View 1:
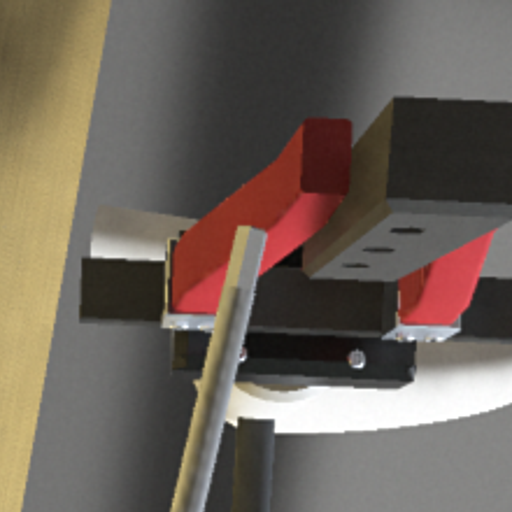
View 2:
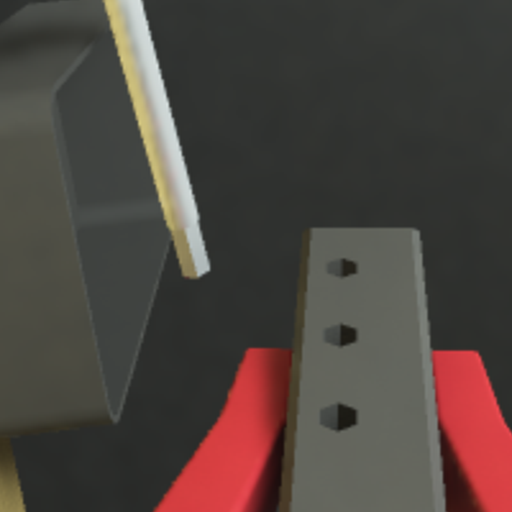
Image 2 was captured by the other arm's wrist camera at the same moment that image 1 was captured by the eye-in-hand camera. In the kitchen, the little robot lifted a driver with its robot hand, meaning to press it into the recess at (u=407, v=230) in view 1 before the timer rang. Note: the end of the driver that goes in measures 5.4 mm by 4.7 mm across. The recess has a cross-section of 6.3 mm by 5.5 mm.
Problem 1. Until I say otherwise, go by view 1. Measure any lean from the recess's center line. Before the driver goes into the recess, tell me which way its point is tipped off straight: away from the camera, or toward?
Away
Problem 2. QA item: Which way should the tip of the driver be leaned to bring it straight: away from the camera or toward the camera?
The tip should be leaned 2° toward the camera.
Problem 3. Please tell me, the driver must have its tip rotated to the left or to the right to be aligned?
To the left.
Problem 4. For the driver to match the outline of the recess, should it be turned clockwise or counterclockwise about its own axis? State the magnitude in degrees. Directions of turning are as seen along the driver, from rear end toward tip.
Can't tell exactly from this view: somewhere between 38° clockwise and 4° clockwise. I'd look again from closer, or from another side.
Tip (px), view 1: [252, 229]
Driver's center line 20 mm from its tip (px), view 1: [224, 349]
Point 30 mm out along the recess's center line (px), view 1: [391, 415]
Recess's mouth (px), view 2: [341, 267]
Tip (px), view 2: [196, 271]
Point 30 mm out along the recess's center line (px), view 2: [342, 112]
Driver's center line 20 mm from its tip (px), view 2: [168, 169]
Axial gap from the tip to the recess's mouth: 1 mm
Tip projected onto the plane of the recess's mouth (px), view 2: [196, 273]
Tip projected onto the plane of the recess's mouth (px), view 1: [253, 226]
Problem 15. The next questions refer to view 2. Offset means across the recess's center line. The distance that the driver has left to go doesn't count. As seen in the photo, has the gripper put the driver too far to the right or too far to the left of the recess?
It has put it too far to the left.
